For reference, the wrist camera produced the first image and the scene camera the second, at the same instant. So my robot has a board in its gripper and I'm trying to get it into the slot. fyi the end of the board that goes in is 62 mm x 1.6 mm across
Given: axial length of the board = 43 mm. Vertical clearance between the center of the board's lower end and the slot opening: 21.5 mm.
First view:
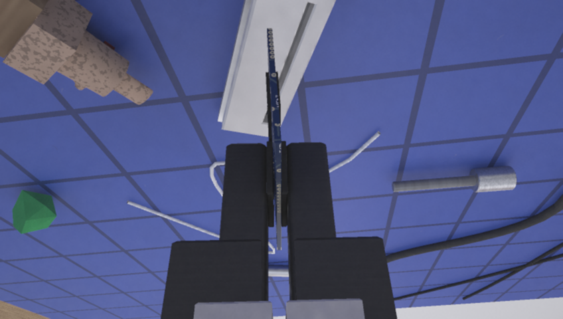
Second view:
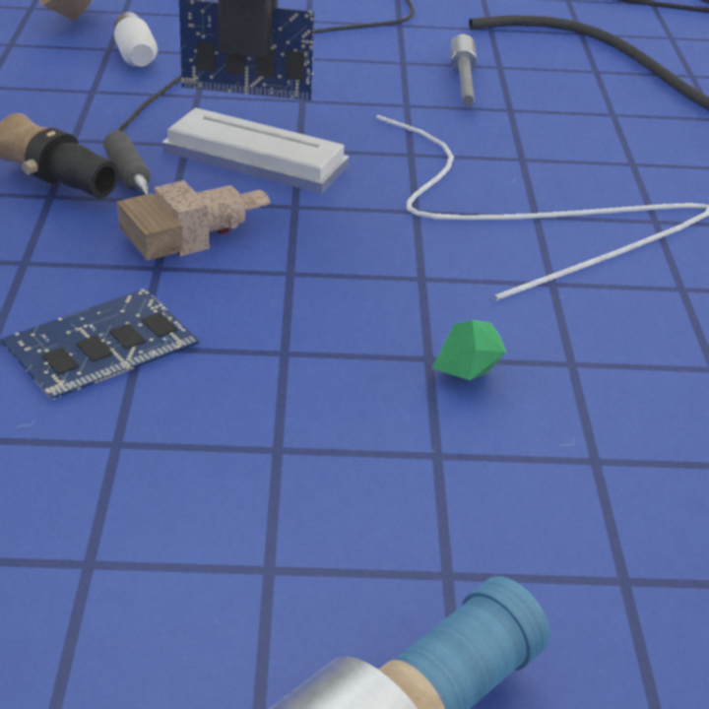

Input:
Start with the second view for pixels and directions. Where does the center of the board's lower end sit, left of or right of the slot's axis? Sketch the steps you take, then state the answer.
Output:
Leading end at [246, 93], slot at [259, 131]
Gap along the axis ≈ 21.5 mm
Pushed straight in, it lands at [246, 134]
Its miss has a component of 12.9 px left
Scale that way ≈ 2.07 px/mm
Offset = 12.9 / 2.07 = 6.2 mm
So: left

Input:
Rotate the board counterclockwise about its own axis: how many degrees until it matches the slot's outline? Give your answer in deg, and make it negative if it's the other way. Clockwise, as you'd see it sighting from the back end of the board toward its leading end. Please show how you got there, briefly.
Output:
Across its leading end, its midline runs from [184, 87] to [309, 99]
Matched to the slot, that would run from [190, 80] to [303, 106]
So it's rolled about 16° counterclockwise
So: -16

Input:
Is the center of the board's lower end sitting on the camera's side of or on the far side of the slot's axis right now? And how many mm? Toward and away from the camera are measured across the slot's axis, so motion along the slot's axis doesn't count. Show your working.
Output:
The second view: leading end at [246, 93], slot at [259, 131]
The first view: leading end at [271, 103], slot at [284, 73]
Let g be the gap along the axis, d the offset away from the second view's camera, and s the offset to the right in the second view
s ≈ -6.2 mm
In the second view it looks 17.3 mm out along the axis: 0.89 g + 0.45 d = 17.3
In the first view it looks -5.1 mm across the axis (right is positive): 0.99 d + 0.15 s = -5.1
Solving: g = 21.6 mm, d = -4.2 mm
So: 4.2 mm to the camera's side

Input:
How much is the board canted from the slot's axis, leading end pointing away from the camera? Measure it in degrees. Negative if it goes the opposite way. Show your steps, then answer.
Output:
If it were straight, the board would be seen about 65° from end-on
It's seen about 67° from end-on
Its back end leans 67 - 65 = 2° away from the camera, so its leading end points towards the camera
So: -2

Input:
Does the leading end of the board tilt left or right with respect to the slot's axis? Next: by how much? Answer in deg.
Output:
0°
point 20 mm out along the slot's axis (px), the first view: [286, 110]
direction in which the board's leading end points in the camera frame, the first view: [-0.07, -0.81, 0.58]
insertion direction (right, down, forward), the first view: [-0.04, -0.81, 0.58]
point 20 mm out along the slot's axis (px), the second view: [259, 92]
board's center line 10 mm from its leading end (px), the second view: [246, 73]
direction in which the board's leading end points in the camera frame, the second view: [-0.05, 0.82, 0.58]
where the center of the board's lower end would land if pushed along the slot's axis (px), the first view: [270, 63]
